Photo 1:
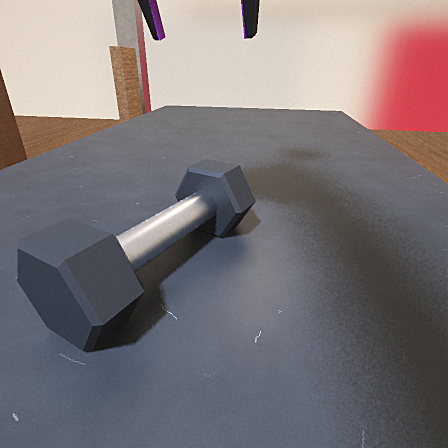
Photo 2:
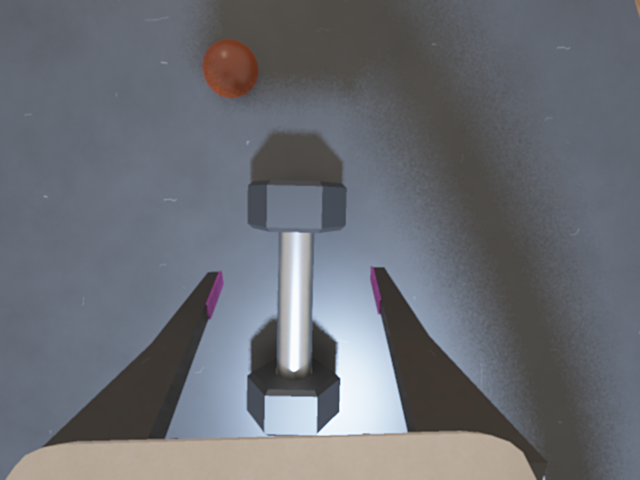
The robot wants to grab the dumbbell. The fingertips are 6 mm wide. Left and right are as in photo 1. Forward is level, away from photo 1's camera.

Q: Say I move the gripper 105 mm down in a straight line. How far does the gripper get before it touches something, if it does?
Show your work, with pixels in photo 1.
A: Path of the gripper's tip: (202, 38) to (205, 198)
Height above the table: 143 mm to 38 mm
Nothing is in the way.
Answer: All the way
